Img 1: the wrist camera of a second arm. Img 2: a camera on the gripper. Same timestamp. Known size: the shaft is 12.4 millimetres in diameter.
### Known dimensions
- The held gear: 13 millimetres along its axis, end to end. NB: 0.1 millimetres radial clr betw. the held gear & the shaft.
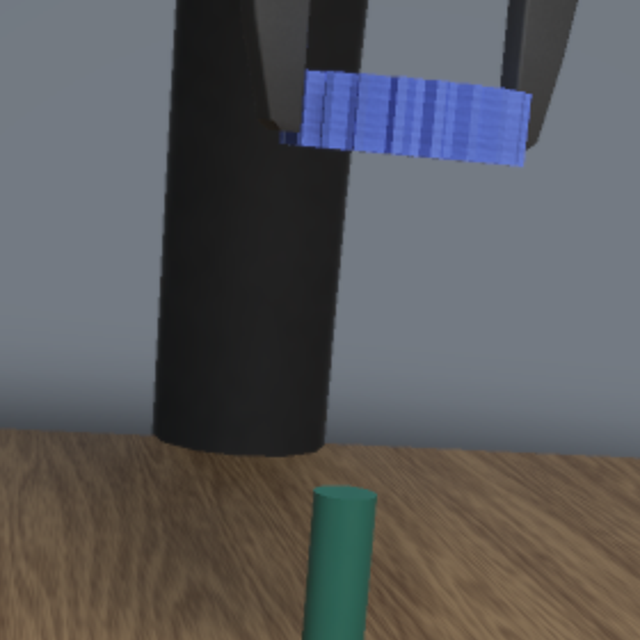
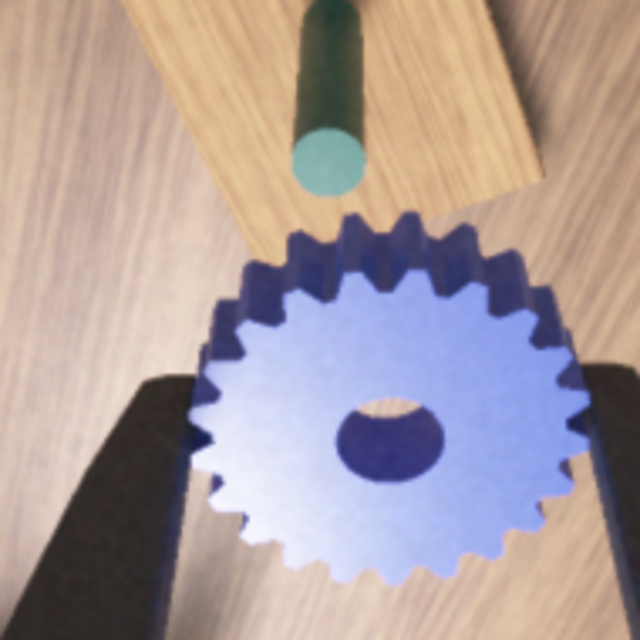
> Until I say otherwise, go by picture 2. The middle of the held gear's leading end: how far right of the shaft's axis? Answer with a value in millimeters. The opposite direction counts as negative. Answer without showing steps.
7.8
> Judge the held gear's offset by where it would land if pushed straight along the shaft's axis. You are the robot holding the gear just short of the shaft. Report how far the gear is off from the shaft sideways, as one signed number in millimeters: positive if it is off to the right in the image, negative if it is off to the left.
+7.8 mm
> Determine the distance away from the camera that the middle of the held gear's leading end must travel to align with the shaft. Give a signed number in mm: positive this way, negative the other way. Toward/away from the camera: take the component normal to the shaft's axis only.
3.6
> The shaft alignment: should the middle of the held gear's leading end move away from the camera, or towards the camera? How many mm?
3.6 mm away
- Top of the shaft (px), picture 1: [345, 492]
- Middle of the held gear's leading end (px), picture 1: [401, 155]
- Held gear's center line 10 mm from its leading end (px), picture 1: [406, 100]
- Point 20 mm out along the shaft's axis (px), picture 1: [354, 390]
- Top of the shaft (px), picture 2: [328, 164]
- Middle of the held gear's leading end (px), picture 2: [386, 376]
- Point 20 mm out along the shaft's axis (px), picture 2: [327, 224]
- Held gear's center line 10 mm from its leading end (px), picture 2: [389, 426]
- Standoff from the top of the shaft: 63.9 mm
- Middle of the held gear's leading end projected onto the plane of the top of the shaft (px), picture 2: [376, 143]
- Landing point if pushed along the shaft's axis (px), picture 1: [371, 487]
